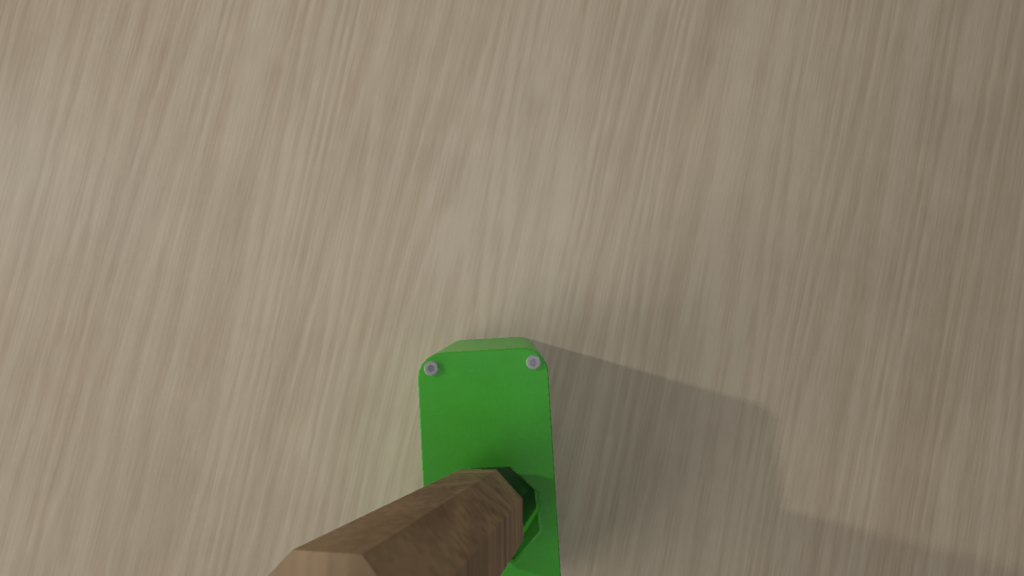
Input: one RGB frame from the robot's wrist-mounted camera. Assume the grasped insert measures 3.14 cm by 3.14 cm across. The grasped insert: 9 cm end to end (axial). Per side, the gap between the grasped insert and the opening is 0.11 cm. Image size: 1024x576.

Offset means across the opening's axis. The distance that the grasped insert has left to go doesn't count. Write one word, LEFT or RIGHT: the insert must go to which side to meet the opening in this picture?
RIGHT
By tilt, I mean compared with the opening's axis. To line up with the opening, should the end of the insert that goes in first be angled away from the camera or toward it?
toward
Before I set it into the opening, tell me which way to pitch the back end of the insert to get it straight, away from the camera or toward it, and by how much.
Away from the camera by 9°
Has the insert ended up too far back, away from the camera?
No
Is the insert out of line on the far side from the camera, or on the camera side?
On the camera side, 3.0 mm.
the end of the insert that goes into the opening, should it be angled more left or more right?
left
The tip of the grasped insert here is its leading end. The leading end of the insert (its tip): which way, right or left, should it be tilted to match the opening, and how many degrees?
Left, 14°
